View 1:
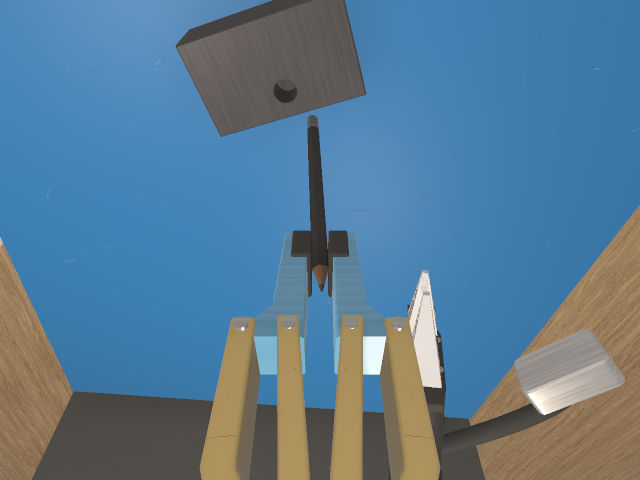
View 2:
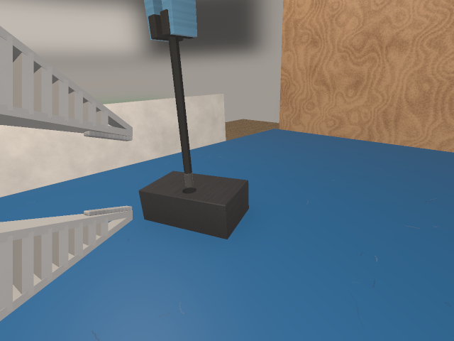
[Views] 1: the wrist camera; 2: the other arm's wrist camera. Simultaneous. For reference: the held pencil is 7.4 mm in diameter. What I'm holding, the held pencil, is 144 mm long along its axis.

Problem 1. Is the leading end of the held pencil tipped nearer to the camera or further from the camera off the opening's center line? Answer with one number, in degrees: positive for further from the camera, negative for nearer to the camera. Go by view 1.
-1

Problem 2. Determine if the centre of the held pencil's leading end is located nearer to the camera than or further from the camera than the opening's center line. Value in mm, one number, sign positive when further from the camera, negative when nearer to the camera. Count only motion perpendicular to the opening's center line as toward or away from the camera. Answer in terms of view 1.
10.7

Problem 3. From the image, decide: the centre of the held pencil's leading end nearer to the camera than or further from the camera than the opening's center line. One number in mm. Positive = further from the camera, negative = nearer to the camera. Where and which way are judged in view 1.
10.7

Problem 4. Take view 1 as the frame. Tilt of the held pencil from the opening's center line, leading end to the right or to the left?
left

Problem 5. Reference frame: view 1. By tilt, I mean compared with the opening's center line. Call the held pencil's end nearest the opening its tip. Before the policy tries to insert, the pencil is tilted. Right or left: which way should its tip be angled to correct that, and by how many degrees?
Right, 2 degrees
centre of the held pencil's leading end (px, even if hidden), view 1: (312, 119)
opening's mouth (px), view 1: (285, 91)
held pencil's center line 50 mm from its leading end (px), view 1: (314, 161)
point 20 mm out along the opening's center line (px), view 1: (283, 104)
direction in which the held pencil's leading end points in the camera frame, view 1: [-0.04, -0.67, 0.74]
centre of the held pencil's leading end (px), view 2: (189, 186)
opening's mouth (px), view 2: (189, 190)
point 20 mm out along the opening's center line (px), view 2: (187, 172)
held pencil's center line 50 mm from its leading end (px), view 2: (184, 134)
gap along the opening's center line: 14.0 mm
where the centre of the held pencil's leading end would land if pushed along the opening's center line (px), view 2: (191, 199)
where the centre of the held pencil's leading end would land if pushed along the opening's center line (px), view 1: (312, 110)
